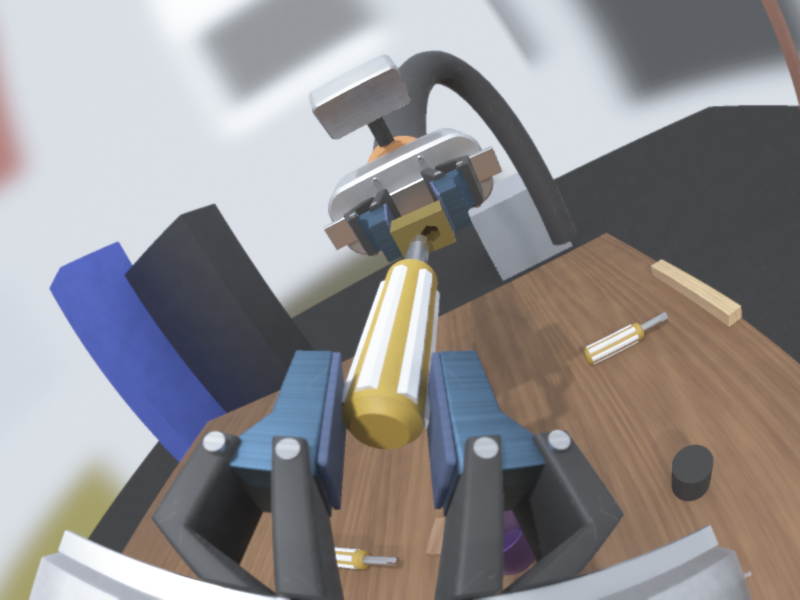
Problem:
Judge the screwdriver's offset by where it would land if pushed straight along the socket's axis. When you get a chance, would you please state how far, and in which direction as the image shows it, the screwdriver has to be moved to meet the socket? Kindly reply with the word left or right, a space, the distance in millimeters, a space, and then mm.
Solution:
right 6 mm
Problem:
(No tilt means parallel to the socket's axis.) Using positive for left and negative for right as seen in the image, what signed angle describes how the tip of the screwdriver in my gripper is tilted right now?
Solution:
-5.9°
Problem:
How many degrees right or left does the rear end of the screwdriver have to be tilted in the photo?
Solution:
5.9° right.
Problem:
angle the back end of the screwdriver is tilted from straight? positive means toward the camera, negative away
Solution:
+2.3°
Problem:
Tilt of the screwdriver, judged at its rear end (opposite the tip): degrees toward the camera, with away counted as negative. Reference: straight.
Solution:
2.3°
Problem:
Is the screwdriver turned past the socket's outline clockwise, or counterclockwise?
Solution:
clockwise
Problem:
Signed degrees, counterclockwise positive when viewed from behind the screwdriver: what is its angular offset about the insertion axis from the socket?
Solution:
-11.2
